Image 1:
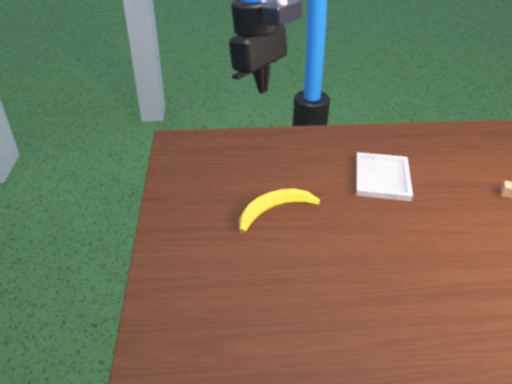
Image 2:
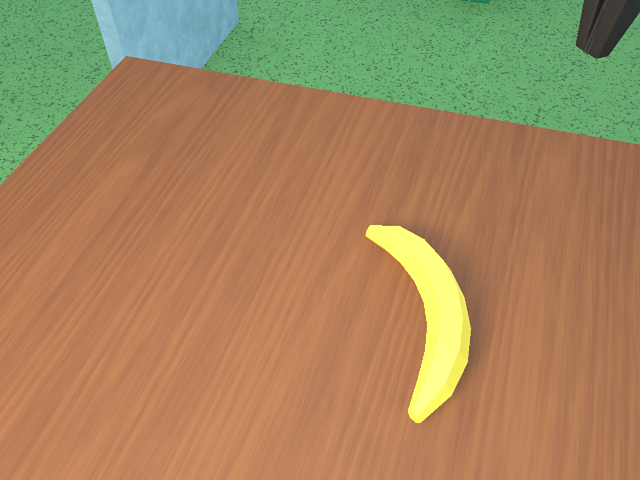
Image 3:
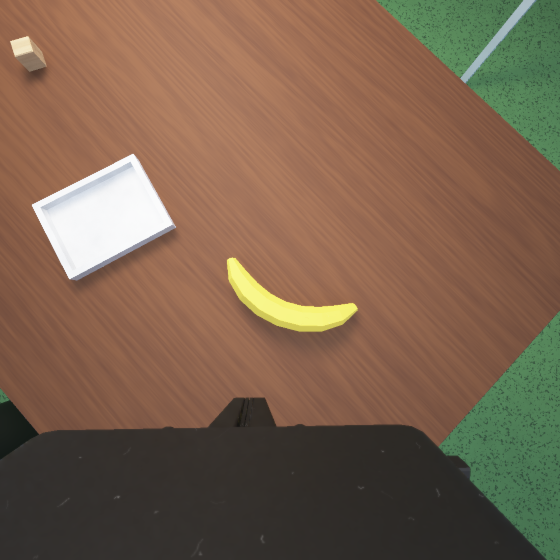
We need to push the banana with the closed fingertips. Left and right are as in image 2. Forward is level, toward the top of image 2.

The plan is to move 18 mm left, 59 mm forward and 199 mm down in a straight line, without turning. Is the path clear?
Yes.
